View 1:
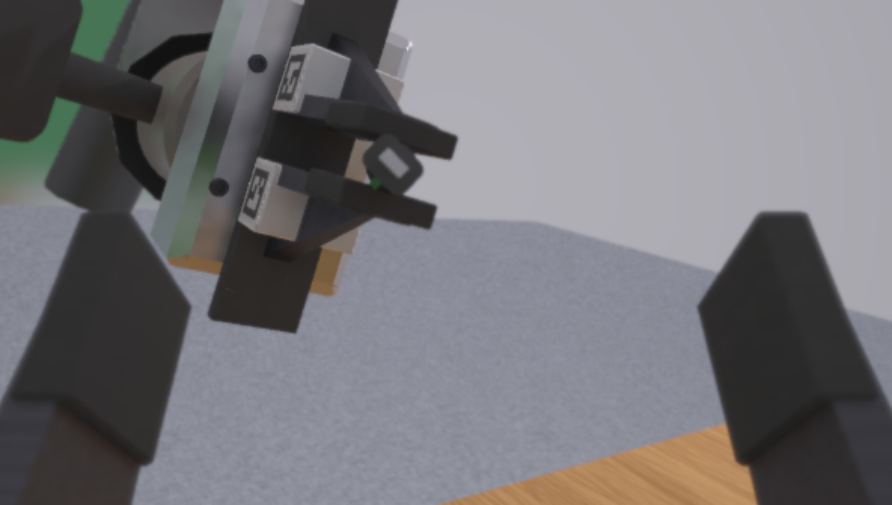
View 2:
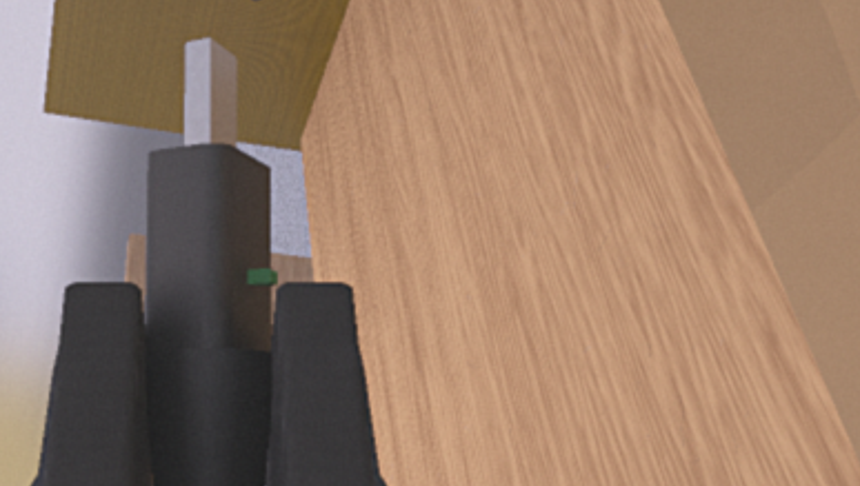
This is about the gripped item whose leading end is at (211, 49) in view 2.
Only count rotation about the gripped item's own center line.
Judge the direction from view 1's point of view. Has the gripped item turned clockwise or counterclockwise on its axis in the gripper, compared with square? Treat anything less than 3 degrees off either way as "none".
Clockwise

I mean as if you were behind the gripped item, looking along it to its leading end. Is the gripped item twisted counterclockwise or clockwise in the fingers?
Counterclockwise

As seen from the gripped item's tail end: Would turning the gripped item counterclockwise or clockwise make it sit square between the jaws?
Clockwise

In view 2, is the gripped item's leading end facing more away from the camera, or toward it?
Away
